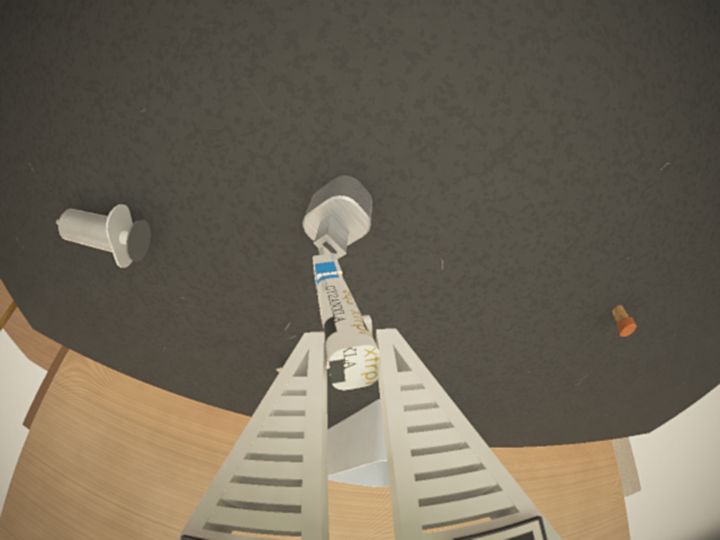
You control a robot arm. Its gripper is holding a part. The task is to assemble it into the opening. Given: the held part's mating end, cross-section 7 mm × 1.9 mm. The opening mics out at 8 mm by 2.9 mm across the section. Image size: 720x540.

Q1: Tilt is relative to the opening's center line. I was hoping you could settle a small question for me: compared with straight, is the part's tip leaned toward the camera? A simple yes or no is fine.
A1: No

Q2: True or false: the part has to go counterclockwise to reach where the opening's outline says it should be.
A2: True.

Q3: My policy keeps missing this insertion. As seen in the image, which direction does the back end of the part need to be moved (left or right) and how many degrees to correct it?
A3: Left, 11 degrees

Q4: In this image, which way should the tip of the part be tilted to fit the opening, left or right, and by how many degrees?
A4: Right, 11 degrees

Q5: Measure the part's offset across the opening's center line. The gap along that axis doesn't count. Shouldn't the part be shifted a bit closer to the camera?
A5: Yes

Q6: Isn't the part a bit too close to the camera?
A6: No

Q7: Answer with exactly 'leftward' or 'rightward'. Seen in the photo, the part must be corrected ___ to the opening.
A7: rightward
